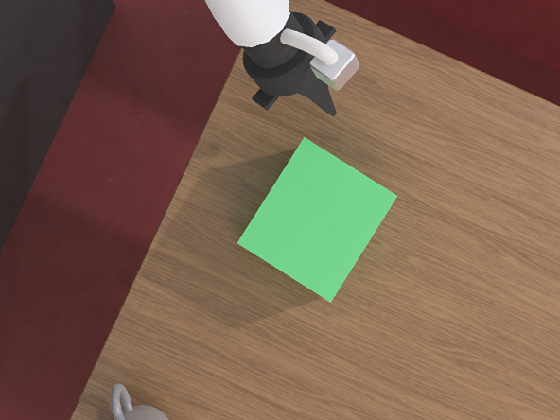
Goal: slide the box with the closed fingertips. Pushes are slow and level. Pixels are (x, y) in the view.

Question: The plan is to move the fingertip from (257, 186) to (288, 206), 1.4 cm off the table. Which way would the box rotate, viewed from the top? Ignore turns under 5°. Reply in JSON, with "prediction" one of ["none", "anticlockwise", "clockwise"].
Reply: {"prediction": "none"}
